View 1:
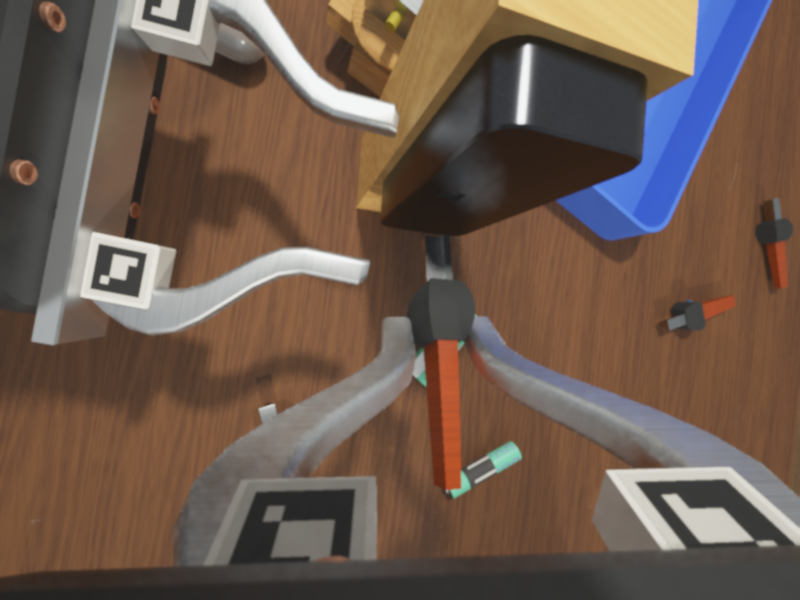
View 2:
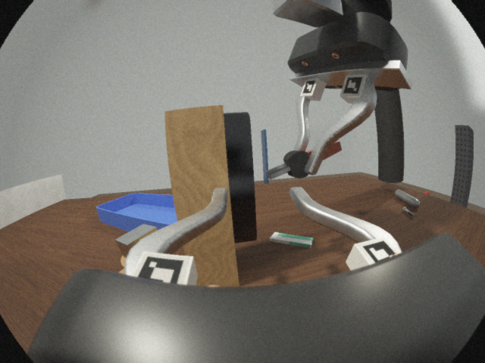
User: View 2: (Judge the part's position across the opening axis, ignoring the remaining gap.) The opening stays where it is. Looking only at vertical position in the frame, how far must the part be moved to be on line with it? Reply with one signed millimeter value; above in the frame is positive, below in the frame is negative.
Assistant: +3.1 mm
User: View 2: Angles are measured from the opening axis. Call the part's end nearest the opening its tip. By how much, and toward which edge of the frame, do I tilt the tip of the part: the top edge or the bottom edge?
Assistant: 17° toward the top edge
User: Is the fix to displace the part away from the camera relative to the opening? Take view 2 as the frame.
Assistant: Yes
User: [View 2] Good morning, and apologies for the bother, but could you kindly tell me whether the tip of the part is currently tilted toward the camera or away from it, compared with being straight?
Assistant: Away
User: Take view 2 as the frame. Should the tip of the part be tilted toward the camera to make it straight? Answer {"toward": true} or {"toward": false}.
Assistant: {"toward": true}
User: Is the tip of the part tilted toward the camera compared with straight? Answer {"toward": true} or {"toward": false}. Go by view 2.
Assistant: {"toward": false}
